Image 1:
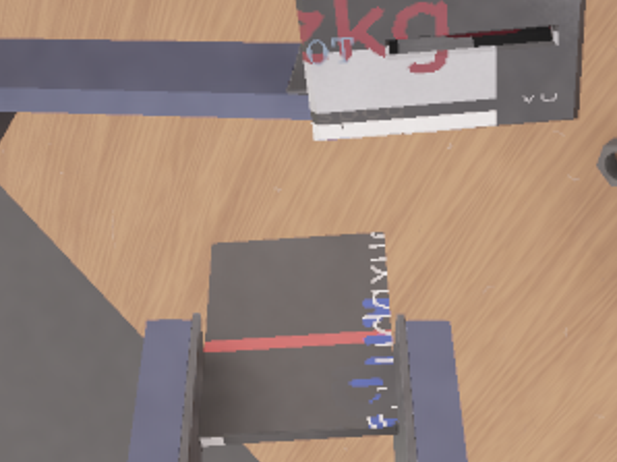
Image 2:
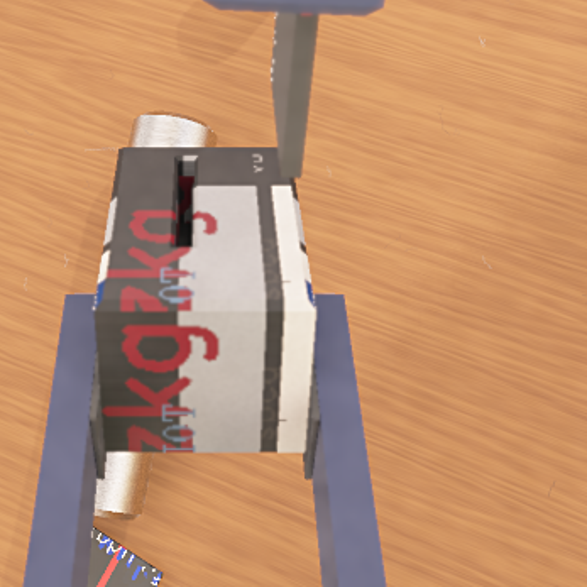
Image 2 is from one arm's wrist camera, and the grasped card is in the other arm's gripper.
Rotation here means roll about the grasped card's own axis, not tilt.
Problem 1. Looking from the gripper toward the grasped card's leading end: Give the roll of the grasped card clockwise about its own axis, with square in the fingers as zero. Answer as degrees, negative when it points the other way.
-6

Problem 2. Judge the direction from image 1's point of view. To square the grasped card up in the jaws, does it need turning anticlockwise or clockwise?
clockwise

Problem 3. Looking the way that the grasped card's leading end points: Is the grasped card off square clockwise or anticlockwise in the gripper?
anticlockwise

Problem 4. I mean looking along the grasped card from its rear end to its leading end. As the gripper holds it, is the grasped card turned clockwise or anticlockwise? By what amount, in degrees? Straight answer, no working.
anticlockwise, 6°
